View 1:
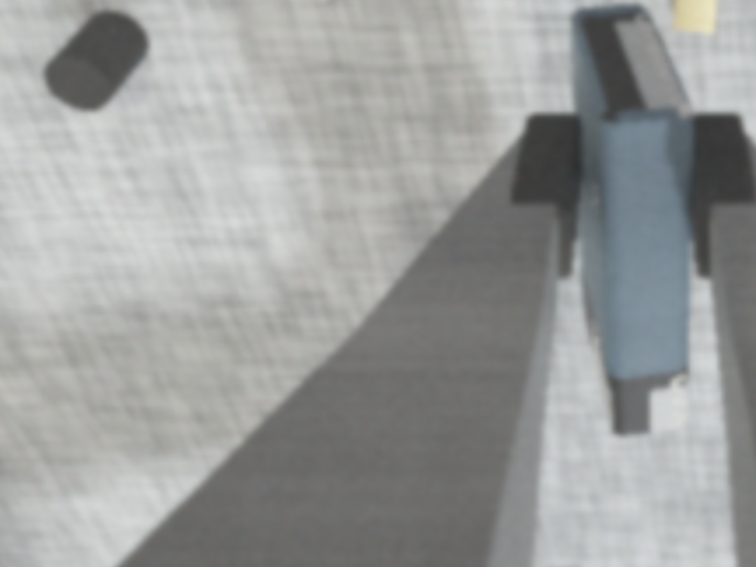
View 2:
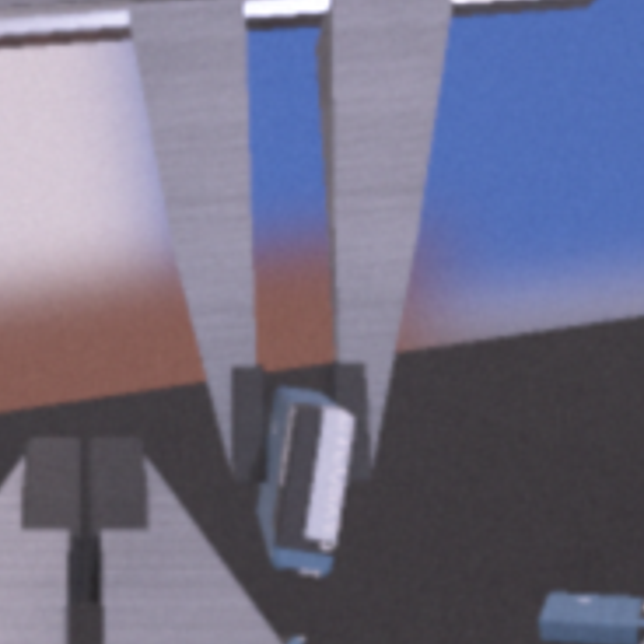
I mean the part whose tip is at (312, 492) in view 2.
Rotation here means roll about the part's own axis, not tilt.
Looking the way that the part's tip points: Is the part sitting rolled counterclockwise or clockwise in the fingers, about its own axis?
counterclockwise
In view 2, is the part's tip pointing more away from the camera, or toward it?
toward
